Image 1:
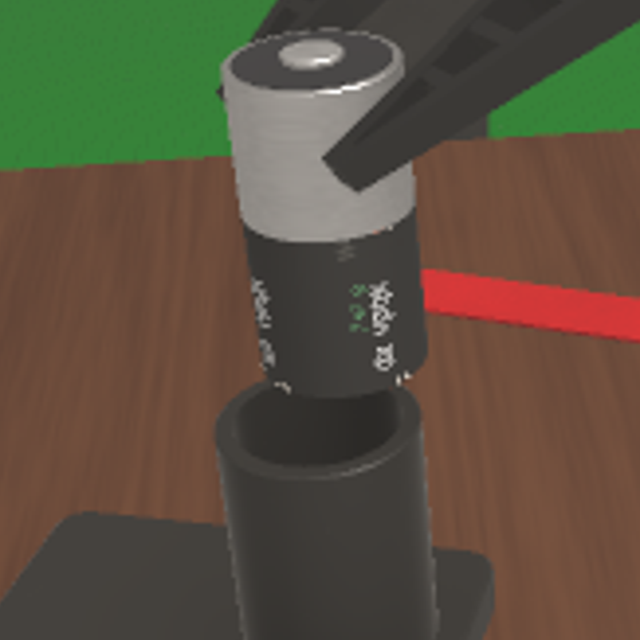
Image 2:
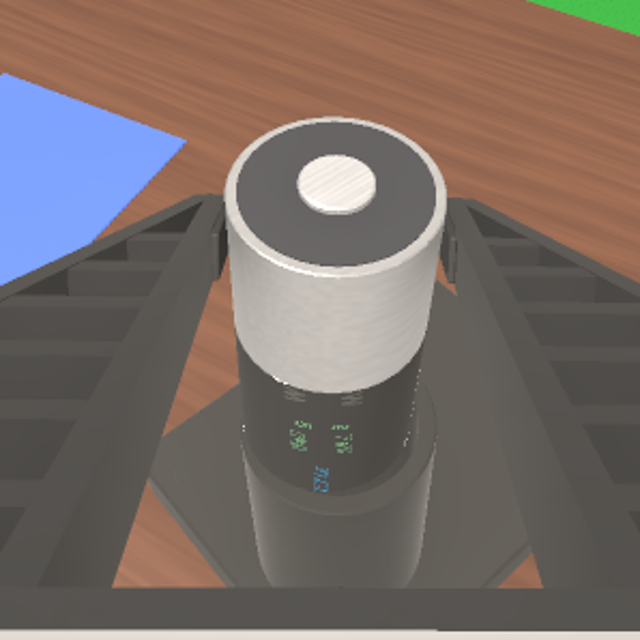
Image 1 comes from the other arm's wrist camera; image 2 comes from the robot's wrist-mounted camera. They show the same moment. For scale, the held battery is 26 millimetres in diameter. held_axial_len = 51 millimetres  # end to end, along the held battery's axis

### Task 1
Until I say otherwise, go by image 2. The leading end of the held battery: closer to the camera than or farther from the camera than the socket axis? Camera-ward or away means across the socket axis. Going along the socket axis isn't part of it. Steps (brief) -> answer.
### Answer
Image 2: bottom at [326, 413], socket at [338, 420]
Image 1: bottom at [345, 357], socket at [318, 419]
Let g be the gap along the axis, d the offset away from image 2's camera, and s the offset to the right in image 2
s ≈ -1.9 mm
In image 2 it looks 1.0 mm out along the axis: 0.51 g + 0.86 d + 0.01 s = 1.0
In image 1 it looks 9.2 mm out along the axis: 0.84 g - 0.26 d + 0.48 s = 9.2
Solving: g = 10.5 mm, d = -5.0 mm
Answer: closer
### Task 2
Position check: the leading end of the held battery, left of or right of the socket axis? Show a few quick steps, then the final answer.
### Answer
Bottom at [326, 413], socket at [338, 420]
Gap along the axis ≈ 10.5 mm
Pushed straight in, it lands at [327, 448]
Its miss has a component of 11.7 px left
Scale that way ≈ 6.07 px/mm
Offset = 11.7 / 6.07 = 1.9 mm
Answer: left
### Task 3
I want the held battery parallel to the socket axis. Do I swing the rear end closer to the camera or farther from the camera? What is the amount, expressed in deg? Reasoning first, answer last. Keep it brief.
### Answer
If it were straight, the held battery would be seen about 31° from end-on
It's seen about 31° from end-on
Its rear end leans 31 - 31 = 0°
Answer: 0°
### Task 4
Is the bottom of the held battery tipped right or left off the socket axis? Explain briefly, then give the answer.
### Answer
Bottom at [326, 413]
50 mm back along its center line: [336, 188]
If it were straight, that would be at [321, 186]
The difference has a component of 15.6 px right
At about 8.57 px/mm, that's 15.6 / 8.57 = 1.8 mm
Its rear end leans asin(1.8 / 50) = 2° that way, so its bottom points left
Answer: left
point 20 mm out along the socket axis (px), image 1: [306, 311]
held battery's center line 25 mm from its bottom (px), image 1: [329, 214]
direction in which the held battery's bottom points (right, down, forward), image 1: [0.02, 0.87, 0.49]
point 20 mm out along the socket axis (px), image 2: [338, 350]
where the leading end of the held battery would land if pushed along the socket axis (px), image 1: [351, 413]
